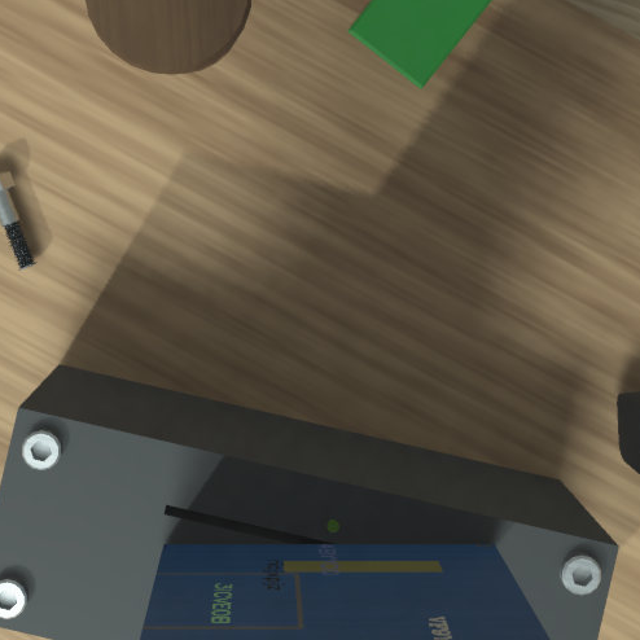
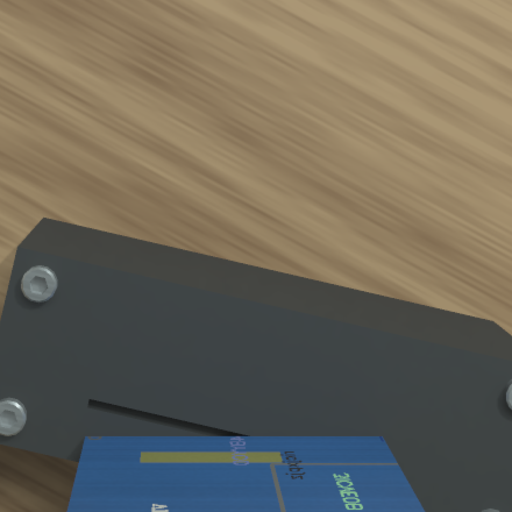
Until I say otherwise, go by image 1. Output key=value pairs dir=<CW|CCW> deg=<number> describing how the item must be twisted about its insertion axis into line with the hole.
dir=CW deg=13
